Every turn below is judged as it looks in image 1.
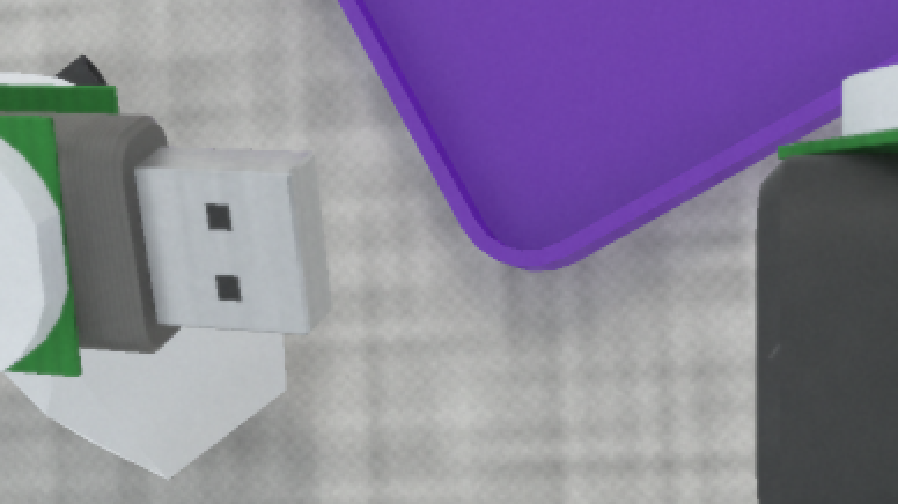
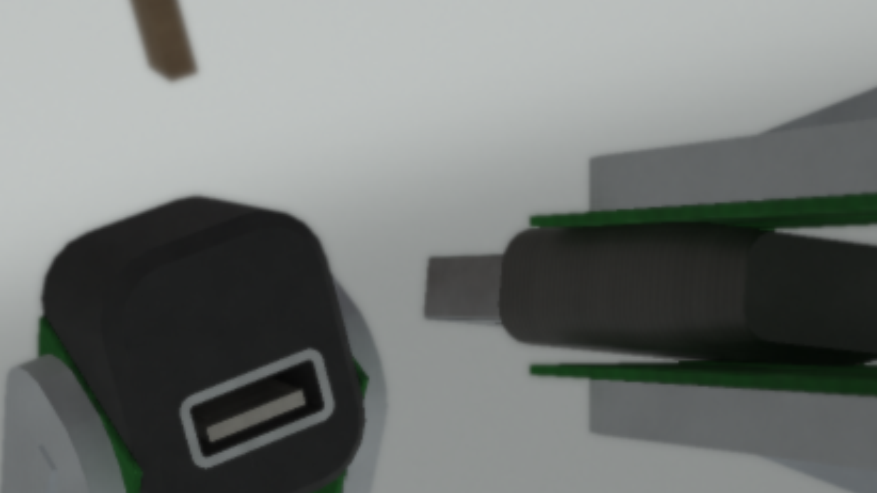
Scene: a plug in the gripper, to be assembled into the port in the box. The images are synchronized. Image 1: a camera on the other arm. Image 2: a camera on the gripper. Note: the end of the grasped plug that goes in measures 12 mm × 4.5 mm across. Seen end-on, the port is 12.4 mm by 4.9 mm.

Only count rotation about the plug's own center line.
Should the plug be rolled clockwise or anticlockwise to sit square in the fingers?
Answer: Clockwise
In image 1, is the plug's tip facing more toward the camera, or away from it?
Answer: Toward
